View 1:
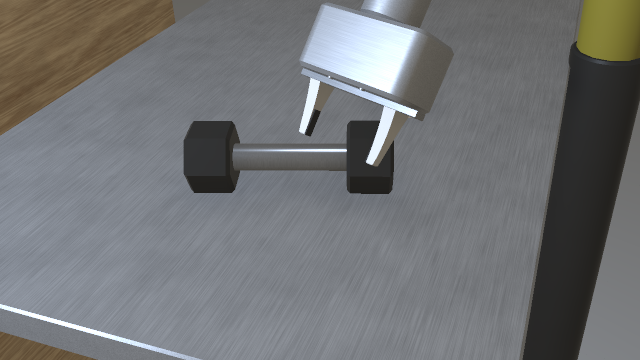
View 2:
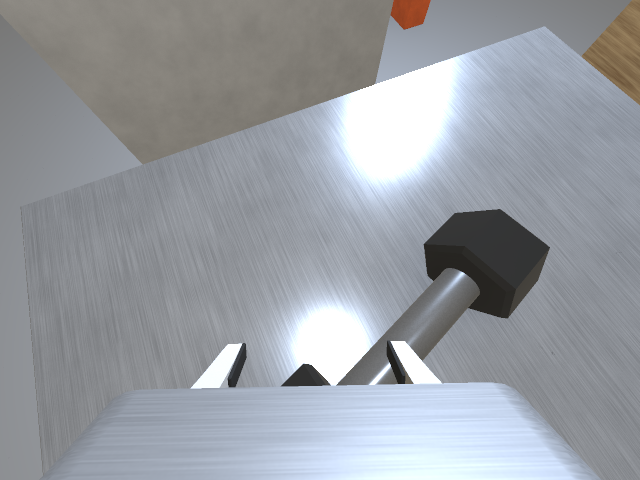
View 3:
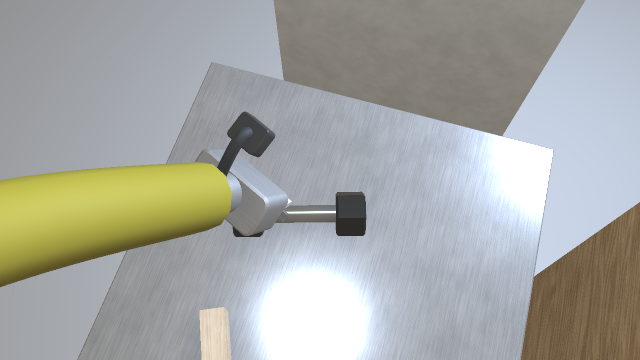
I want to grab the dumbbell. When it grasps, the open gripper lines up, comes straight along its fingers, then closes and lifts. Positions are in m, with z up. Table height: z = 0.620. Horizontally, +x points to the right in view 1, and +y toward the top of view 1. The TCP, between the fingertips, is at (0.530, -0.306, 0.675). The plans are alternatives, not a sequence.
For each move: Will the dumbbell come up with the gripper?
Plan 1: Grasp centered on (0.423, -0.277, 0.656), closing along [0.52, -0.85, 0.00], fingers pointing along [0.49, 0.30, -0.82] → No
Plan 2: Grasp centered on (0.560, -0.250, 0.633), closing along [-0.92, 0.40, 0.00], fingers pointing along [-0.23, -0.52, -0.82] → No
